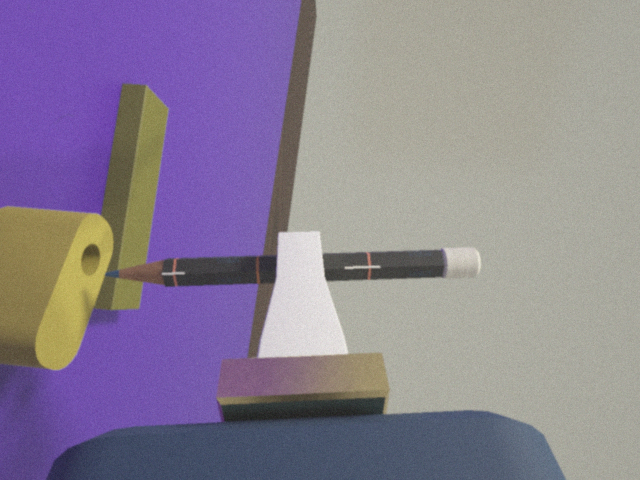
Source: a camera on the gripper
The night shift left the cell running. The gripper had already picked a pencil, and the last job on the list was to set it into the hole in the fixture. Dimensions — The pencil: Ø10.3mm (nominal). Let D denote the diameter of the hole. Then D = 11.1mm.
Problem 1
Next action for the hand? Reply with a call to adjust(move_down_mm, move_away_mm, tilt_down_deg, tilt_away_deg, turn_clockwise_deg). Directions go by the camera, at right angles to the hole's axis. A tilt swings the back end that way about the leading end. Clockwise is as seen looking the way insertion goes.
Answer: adjust(-4.5, 4.5, 7, -6, 0)
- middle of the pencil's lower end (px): (105, 274)
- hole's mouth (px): (90, 259)
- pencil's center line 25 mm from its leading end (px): (182, 271)
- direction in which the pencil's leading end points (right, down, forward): [-1.00, 0.03, -0.05]
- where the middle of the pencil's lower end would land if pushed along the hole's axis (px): (81, 272)
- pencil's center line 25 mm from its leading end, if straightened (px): (178, 281)
